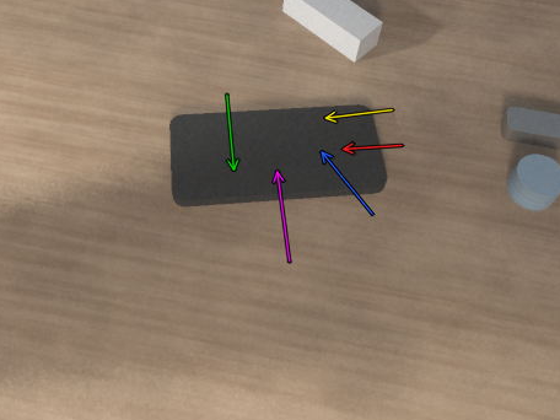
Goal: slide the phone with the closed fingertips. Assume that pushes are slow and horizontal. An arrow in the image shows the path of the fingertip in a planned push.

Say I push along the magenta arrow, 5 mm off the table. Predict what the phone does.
It slides along with almost no turn.

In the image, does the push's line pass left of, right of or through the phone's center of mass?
Through it

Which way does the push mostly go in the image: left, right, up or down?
up

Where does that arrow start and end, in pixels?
From (289, 261) to (277, 171)
